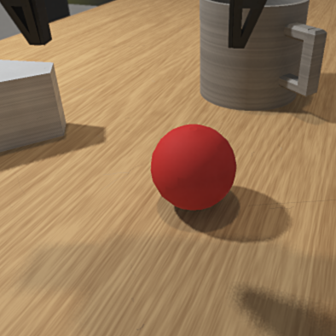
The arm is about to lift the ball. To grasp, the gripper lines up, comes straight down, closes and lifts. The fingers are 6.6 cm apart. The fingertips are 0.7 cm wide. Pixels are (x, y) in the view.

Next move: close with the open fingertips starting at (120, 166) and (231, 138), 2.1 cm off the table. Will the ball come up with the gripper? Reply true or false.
false
